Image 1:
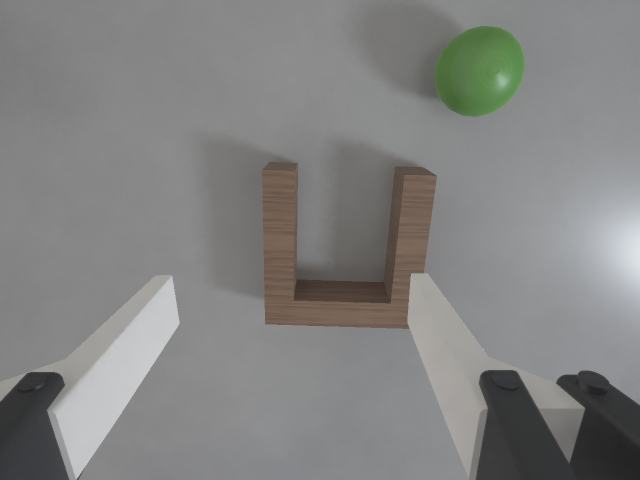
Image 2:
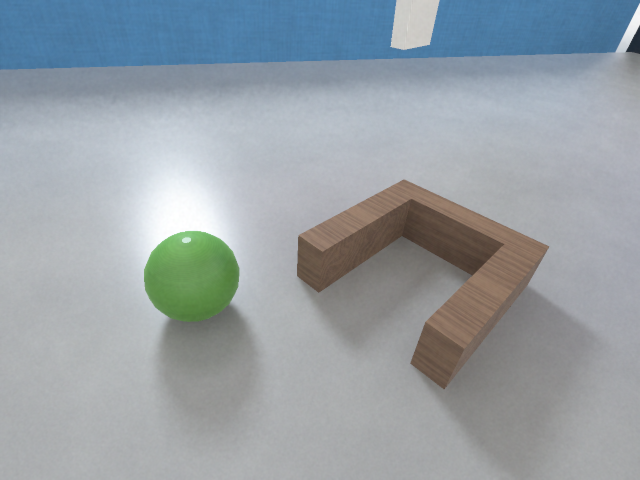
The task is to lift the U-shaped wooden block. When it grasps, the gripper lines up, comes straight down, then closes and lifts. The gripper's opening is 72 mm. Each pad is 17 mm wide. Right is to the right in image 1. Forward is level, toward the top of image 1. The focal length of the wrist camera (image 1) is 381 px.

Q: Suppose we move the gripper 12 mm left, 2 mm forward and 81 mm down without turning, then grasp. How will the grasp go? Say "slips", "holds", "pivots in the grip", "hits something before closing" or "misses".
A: misses

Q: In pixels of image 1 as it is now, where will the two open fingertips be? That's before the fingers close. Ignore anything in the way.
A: (209, 218) and (351, 216)

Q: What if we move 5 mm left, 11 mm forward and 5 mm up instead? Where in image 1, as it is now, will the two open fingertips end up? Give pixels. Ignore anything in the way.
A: (147, 275) and (398, 273)

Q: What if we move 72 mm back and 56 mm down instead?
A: (233, 371) and (374, 370)
